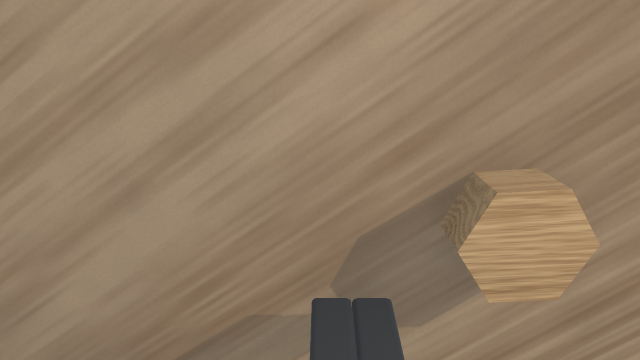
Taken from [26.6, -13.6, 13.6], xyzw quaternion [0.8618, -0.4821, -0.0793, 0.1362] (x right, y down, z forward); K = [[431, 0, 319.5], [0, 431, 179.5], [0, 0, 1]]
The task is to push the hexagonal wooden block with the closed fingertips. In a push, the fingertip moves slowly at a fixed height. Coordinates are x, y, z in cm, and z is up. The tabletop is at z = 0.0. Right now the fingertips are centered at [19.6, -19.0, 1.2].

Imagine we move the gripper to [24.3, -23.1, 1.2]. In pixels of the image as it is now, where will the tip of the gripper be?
[533, 264]

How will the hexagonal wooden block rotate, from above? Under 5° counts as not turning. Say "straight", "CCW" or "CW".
CCW
